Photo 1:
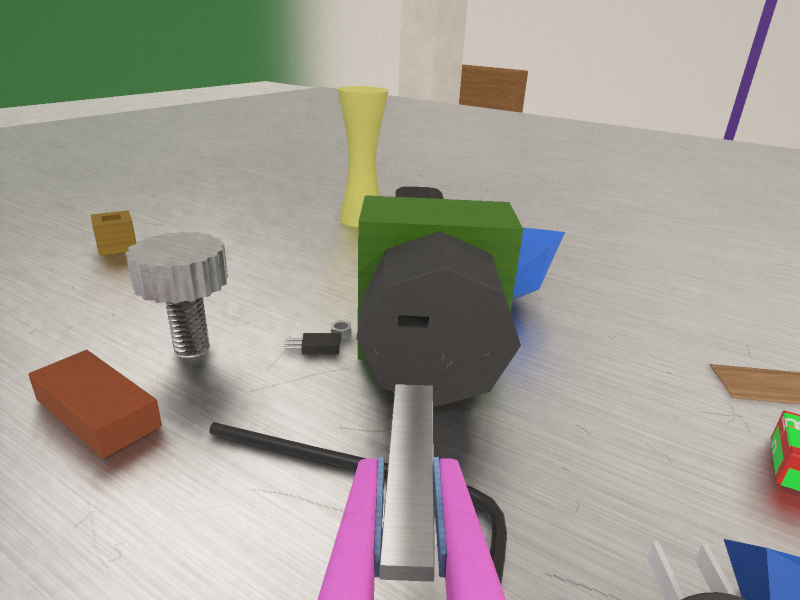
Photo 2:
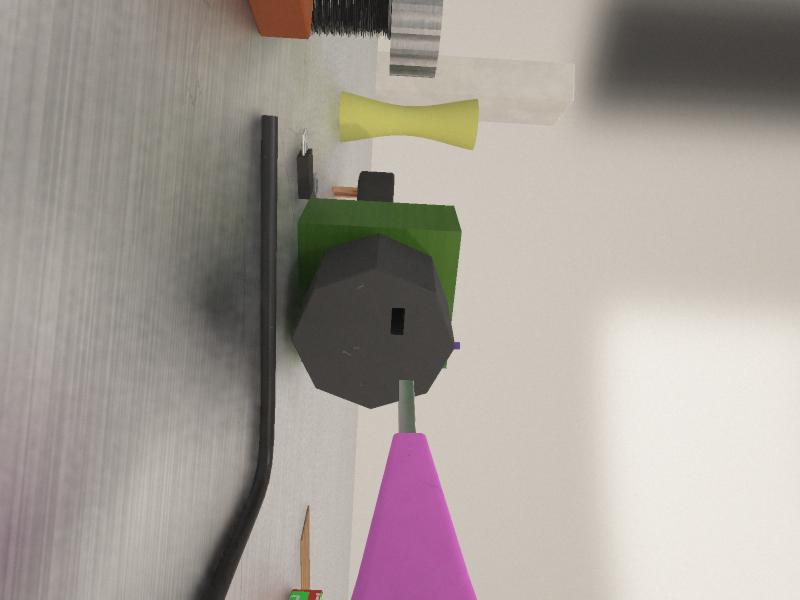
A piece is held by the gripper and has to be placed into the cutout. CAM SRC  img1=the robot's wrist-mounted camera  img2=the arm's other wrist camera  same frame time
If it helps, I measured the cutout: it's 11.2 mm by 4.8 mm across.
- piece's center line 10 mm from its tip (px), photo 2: [406, 416]
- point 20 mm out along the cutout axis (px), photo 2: [397, 350]
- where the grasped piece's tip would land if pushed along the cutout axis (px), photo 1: [413, 315]
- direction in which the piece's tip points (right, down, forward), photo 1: [0.05, -0.46, 0.89]
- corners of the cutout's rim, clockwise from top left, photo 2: [391, 307], [405, 308], [403, 335], [390, 334]
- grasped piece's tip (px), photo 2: [405, 395]

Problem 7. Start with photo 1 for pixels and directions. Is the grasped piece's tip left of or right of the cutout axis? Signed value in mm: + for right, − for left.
0.0
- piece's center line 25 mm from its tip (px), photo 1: [411, 452]
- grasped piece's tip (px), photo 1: [413, 391]
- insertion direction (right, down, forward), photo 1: [0.02, -0.46, 0.89]
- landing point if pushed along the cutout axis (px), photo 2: [404, 321]
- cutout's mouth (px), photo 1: [413, 321]

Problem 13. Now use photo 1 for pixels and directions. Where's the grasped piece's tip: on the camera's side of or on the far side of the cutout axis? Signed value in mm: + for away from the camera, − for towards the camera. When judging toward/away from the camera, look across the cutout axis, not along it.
-2.5

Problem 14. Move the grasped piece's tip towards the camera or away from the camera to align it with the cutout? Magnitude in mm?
2.5 mm away
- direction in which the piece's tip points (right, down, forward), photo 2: [0.00, -0.42, 0.91]
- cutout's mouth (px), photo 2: [397, 321]

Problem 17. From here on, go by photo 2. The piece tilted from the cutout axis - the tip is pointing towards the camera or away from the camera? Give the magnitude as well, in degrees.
2 deg away

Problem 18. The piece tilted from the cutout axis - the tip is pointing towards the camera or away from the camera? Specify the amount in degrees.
2 deg away
